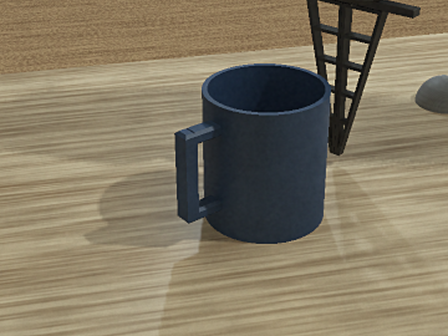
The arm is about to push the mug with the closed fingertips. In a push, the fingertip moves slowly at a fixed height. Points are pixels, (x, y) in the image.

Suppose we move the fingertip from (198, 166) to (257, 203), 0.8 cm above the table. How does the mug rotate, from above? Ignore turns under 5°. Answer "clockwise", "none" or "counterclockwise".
none

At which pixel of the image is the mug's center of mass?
(257, 163)

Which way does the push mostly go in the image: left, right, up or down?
right
